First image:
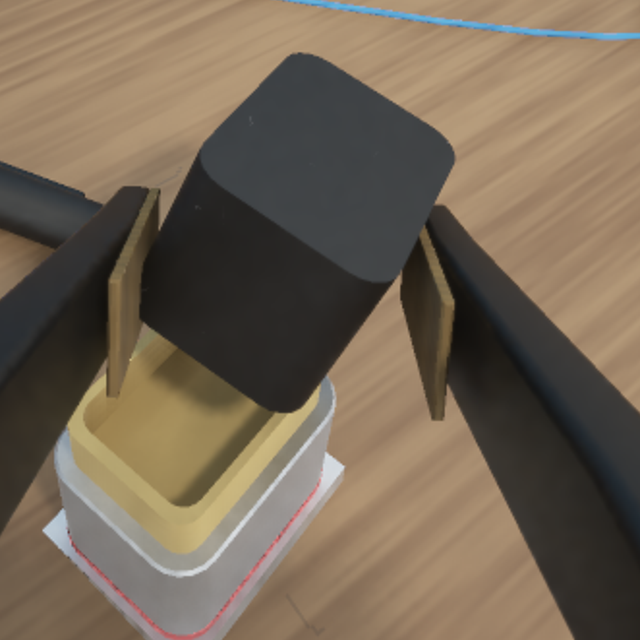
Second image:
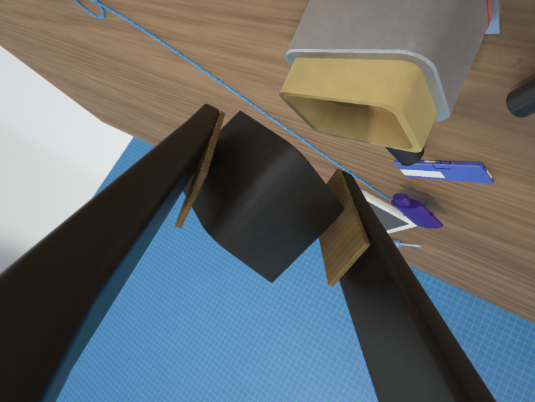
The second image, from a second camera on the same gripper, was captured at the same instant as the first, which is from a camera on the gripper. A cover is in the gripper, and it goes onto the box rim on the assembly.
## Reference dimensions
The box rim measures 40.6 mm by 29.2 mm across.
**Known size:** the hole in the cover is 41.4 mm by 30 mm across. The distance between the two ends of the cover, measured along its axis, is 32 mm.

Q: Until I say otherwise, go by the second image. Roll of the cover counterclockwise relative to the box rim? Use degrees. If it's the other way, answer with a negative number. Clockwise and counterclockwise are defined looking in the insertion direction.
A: 12

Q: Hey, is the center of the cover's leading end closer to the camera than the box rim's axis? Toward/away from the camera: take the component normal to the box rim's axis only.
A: No

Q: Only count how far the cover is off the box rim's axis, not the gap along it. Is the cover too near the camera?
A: No

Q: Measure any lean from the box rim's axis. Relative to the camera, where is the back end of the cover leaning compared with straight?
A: Away from the camera

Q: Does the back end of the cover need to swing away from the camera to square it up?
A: No

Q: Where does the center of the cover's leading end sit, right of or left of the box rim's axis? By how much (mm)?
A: Left, 12 mm

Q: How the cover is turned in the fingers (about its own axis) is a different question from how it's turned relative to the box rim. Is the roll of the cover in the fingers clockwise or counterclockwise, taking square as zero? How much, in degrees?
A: Clockwise, 22°

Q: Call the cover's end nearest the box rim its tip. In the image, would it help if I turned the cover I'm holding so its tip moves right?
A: No

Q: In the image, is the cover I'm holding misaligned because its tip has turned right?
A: Yes
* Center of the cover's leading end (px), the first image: [258, 283]
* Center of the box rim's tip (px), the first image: [199, 389]
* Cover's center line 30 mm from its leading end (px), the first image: [332, 161]
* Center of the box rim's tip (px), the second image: [348, 122]
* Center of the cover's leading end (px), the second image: [289, 158]
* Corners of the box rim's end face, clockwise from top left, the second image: [273, 91], [398, 105], [424, 154], [316, 132]
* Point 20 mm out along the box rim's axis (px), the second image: [321, 181]
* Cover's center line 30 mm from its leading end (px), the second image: [225, 221]
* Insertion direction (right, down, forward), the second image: [0.41, -0.91, 0.05]
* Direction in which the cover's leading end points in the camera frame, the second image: [0.71, -0.70, -0.01]
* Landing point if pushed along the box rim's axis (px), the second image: [308, 115]
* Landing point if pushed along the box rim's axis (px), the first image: [254, 332]

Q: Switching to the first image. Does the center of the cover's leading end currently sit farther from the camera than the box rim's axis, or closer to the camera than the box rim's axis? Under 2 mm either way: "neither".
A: Farther

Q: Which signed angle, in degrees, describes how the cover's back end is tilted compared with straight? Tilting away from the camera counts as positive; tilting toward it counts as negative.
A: +8°
